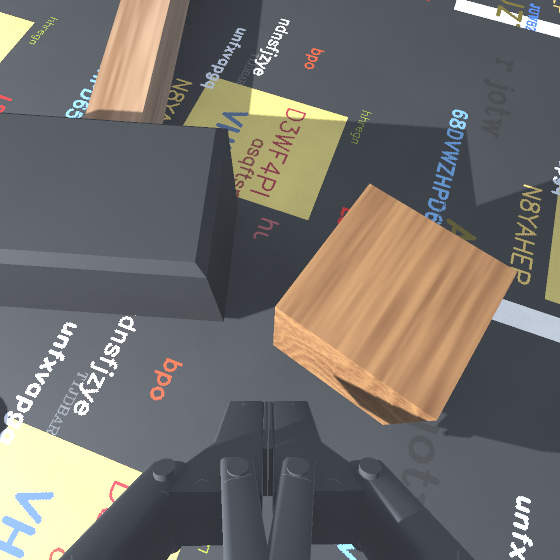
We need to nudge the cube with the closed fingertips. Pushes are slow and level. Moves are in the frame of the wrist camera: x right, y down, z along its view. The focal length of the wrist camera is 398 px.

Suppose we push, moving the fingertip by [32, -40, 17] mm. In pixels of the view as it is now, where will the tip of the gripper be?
[371, 278]

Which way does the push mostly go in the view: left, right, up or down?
up

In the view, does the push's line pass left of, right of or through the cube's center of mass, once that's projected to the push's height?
Left of it

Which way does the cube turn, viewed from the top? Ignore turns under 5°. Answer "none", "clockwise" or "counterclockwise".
clockwise

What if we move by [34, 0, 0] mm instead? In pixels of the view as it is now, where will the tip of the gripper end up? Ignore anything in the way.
[392, 424]

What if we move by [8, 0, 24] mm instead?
[294, 398]

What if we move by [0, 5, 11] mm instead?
[269, 426]

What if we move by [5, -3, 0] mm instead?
[287, 413]
